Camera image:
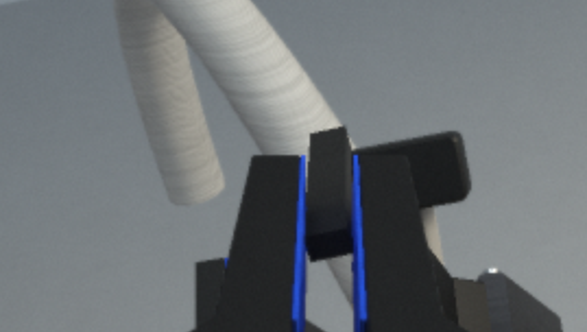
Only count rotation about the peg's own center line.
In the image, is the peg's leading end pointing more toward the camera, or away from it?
away
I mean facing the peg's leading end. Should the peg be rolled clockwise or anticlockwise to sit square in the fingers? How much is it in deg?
anticlockwise, 14.1°
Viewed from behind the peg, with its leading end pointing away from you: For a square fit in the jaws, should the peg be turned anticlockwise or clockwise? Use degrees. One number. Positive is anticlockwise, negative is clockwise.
-14.1
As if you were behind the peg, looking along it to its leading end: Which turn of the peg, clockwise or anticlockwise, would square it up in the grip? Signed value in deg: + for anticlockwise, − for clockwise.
-14.1
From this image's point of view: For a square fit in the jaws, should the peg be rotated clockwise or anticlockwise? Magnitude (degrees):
clockwise, 14.1°
